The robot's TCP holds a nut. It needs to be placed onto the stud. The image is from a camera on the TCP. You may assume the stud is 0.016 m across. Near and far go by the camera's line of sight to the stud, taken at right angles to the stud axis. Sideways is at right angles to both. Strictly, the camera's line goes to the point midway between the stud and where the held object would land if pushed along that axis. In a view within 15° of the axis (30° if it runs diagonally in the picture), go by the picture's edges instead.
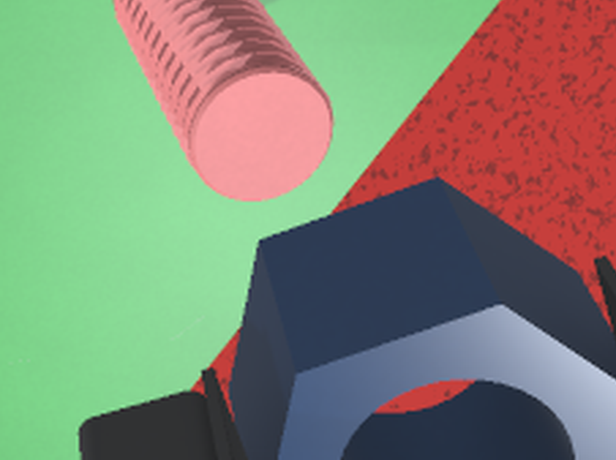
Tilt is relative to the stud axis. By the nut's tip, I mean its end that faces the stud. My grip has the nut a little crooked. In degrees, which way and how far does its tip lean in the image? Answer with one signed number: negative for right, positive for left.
-9°

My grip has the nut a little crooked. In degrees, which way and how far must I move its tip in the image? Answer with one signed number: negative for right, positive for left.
9°

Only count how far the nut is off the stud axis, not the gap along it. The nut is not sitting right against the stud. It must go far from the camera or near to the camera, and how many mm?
Far from the camera, by 0.8 mm.

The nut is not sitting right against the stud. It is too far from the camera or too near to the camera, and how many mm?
Too near to the camera, by 0.8 mm.

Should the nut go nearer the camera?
No

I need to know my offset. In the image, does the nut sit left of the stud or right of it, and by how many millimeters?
Right of it, 1.2 mm
